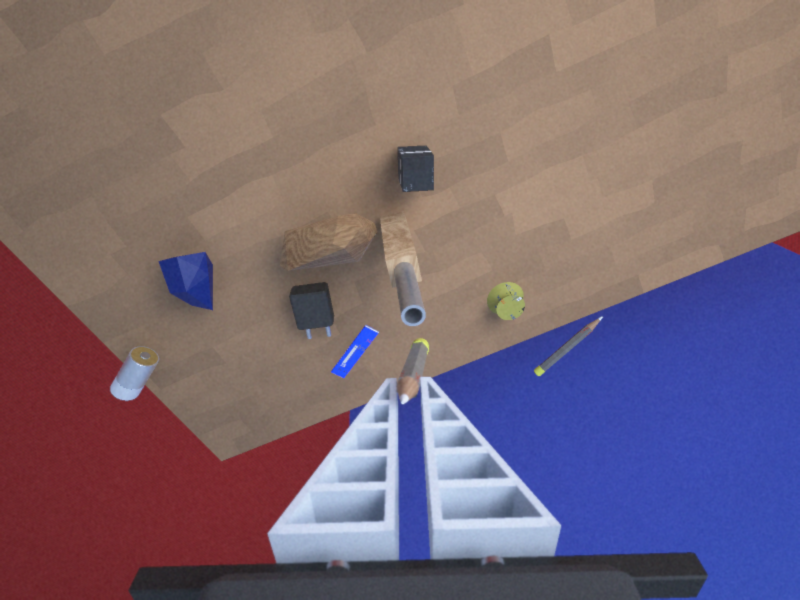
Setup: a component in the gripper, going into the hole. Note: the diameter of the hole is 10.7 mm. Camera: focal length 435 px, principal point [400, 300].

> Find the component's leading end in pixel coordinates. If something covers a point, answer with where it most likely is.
[420, 346]

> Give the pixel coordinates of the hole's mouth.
[413, 315]

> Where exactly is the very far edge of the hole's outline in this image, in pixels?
[415, 323]

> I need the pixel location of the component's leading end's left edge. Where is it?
[413, 347]

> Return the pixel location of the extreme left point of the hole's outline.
[404, 317]

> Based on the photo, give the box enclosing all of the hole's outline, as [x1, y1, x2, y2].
[404, 307, 422, 323]

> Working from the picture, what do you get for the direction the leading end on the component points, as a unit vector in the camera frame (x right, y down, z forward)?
[0.11, -0.09, 0.99]

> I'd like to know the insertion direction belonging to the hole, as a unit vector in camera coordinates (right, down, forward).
[-0.08, -0.49, 0.87]

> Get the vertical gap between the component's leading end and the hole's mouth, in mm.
29 mm

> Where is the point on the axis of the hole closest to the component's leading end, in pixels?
[419, 345]

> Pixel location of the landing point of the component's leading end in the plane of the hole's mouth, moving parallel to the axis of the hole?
[414, 316]

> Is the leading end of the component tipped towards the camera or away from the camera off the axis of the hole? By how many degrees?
Away, 26 degrees

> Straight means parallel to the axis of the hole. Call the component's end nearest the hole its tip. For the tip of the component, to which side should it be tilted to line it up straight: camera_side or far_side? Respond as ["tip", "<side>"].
["tip", "camera_side"]

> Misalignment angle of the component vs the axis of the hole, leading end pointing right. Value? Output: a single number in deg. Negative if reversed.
6

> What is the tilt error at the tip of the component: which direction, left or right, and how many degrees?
Right, 6°

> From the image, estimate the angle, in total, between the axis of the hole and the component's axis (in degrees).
27 degrees
